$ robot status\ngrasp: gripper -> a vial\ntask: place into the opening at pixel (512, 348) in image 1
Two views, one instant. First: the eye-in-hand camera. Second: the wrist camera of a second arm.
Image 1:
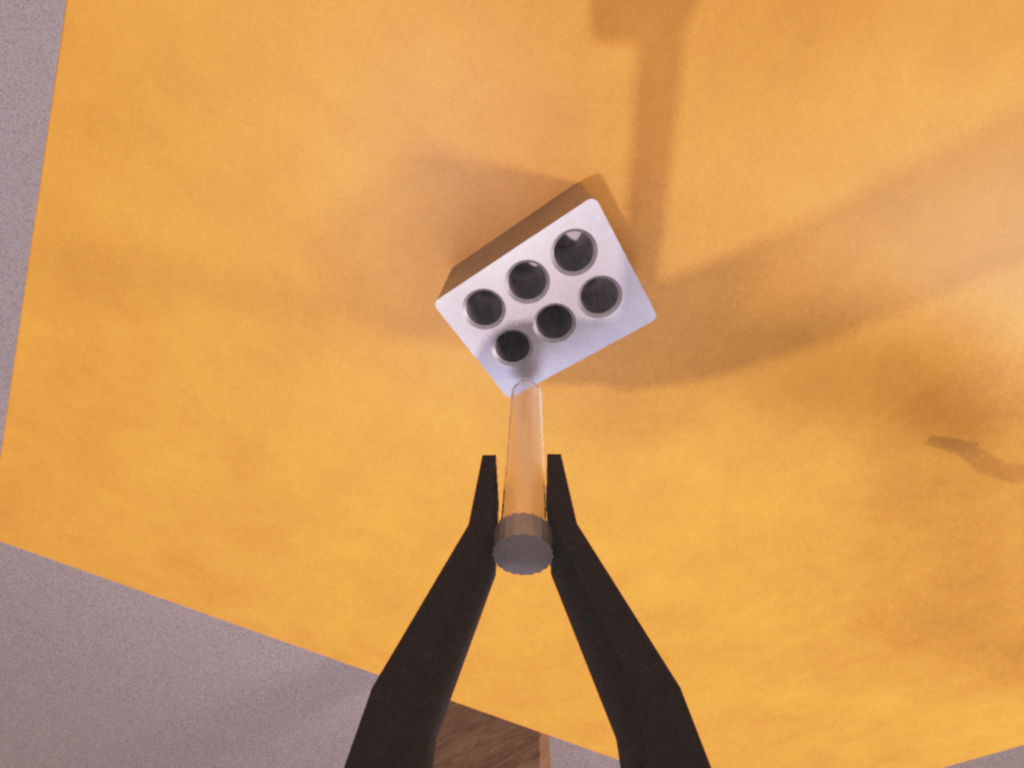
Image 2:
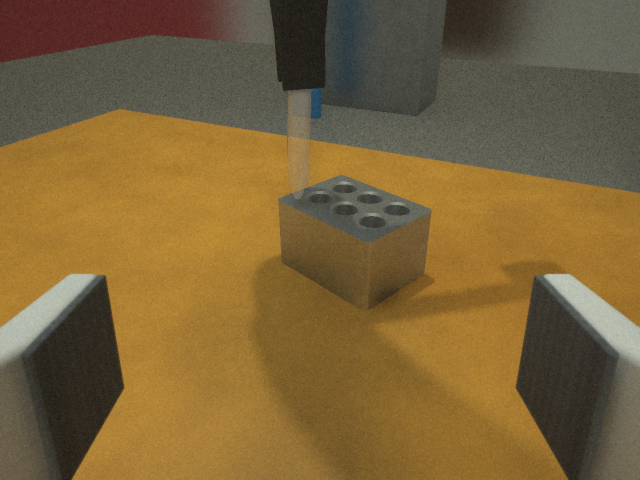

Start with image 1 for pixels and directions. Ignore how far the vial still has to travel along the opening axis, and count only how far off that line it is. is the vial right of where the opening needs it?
yes
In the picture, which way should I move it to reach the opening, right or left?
left
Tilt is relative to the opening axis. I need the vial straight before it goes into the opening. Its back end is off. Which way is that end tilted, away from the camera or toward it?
Toward the camera.
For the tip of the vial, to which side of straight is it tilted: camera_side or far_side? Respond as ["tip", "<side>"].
["tip", "far_side"]
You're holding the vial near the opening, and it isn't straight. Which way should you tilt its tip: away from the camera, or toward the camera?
toward
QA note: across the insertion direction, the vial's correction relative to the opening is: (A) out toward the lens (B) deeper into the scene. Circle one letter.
A
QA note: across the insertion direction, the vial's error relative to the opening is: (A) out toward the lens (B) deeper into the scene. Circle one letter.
B
